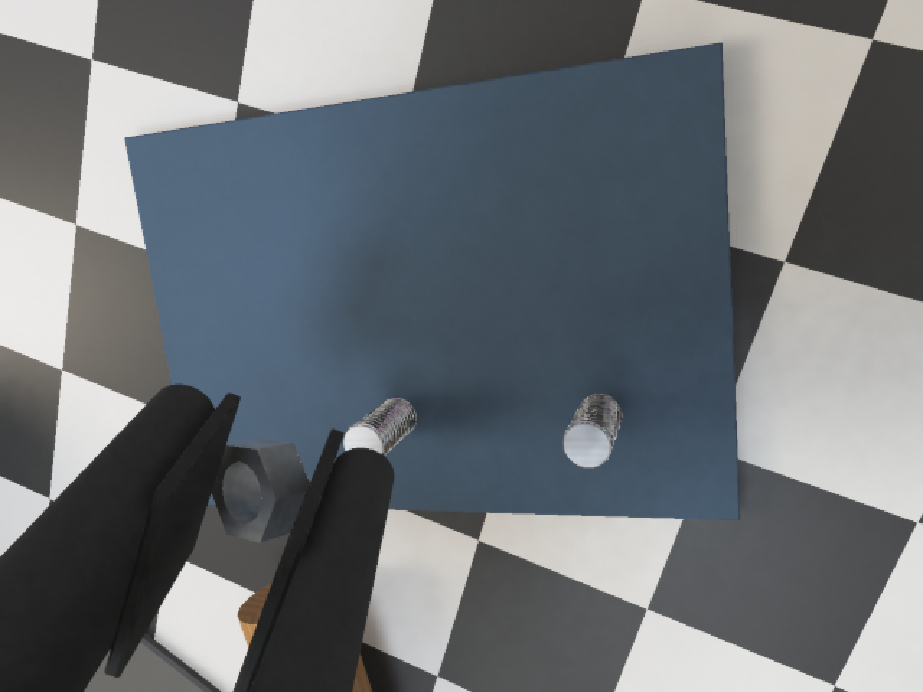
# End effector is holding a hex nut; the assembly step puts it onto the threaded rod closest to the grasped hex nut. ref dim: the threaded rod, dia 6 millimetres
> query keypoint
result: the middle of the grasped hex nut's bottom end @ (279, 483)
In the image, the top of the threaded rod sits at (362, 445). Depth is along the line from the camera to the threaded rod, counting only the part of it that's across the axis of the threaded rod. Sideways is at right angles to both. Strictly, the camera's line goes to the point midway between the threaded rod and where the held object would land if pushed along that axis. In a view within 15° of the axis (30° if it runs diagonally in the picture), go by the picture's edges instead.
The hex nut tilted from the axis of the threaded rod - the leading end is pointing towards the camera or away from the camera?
towards

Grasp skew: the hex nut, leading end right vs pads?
yes

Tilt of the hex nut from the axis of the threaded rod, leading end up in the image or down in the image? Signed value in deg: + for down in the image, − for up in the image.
19

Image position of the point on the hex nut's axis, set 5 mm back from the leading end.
(242, 492)

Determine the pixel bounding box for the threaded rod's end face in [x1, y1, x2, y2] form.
[342, 424, 382, 466]

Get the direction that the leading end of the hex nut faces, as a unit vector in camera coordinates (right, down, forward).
[0.59, -0.05, 0.80]

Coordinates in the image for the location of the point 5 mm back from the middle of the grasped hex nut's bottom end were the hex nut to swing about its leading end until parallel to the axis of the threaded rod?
(254, 502)

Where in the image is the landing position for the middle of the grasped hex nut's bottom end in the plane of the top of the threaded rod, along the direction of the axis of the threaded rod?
(352, 429)
